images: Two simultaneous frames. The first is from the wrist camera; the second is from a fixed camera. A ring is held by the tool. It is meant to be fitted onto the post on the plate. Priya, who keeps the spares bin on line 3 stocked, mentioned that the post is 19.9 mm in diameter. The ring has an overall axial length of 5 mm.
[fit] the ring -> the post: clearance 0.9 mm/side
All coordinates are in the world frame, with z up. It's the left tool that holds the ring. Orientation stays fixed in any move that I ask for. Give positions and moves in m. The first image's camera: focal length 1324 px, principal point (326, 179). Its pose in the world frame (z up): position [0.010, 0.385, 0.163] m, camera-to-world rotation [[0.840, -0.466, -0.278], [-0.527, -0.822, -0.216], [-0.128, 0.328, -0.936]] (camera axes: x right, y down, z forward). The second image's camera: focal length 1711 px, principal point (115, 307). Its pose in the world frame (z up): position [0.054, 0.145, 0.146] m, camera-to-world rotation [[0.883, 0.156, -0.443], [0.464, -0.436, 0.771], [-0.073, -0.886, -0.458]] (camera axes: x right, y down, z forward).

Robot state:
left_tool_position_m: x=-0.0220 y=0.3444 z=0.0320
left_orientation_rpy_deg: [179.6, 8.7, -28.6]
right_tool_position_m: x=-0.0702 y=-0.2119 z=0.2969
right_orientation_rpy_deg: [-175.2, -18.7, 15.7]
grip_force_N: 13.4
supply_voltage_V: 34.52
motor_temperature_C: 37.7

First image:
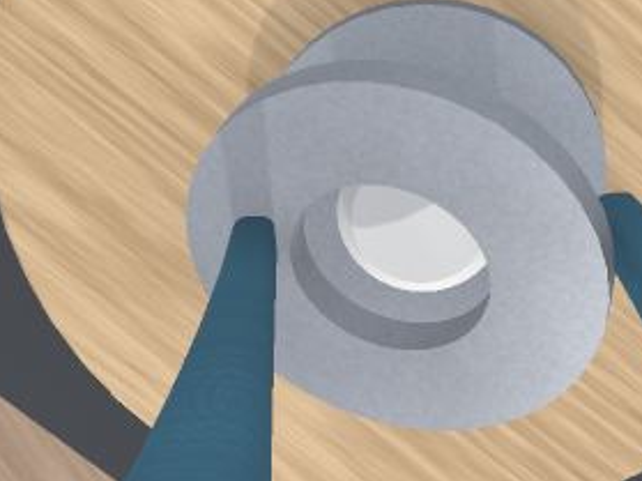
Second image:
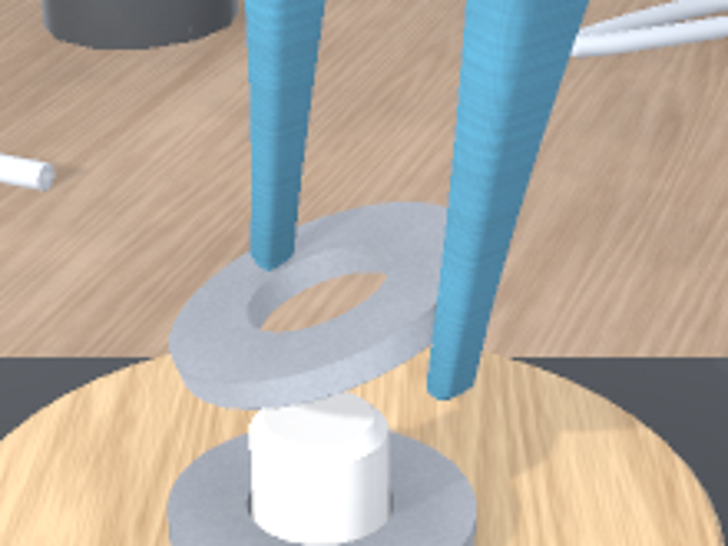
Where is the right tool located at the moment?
x=-0.0702 y=-0.2119 z=0.2969

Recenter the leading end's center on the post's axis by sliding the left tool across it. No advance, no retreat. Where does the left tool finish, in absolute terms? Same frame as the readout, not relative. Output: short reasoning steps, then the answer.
Now at x=-0.0220 y=0.3444 z=0.0320
Move by x=-0.0006 y=-0.0032 z=0.0000
x: -0.0220 - 0.0006 = -0.0226
y: 0.3444 - 0.0032 = 0.3412
z: 0.0320 + 0.0000 = 0.0320
Final answer: x=-0.0226 y=0.3412 z=0.0320

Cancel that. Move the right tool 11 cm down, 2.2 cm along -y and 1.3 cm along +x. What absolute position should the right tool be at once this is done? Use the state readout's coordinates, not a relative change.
x=-0.0572 y=-0.2339 z=0.1869
